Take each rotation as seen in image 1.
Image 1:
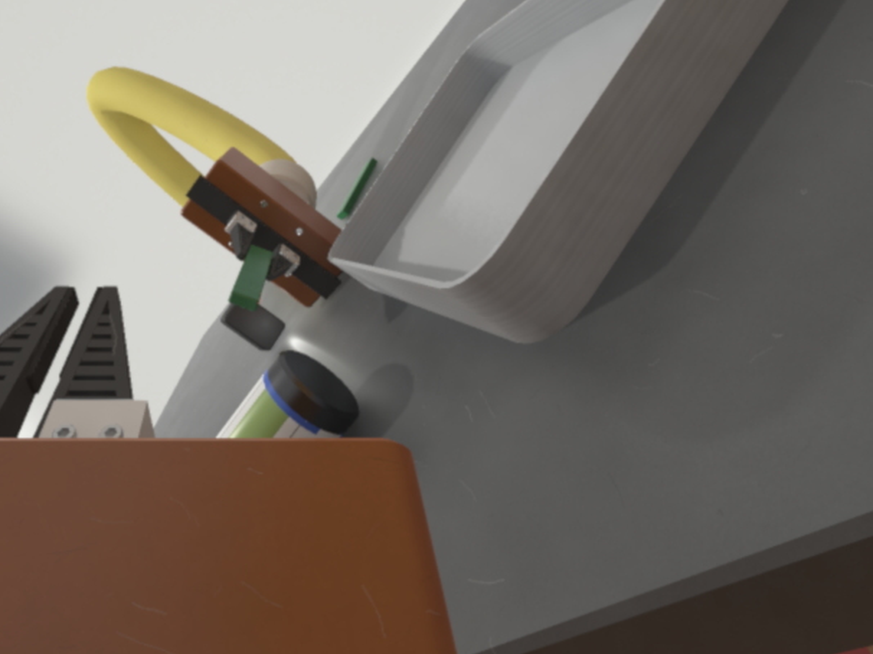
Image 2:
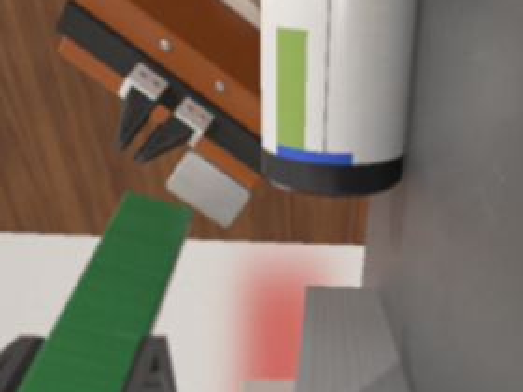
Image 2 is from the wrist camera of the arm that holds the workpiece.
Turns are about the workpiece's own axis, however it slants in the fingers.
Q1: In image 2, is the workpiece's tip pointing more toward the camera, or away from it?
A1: Away
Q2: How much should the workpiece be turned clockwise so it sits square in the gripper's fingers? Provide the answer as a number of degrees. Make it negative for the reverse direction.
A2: 17
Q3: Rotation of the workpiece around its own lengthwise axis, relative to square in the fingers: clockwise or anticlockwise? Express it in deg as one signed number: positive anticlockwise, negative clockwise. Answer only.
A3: 17
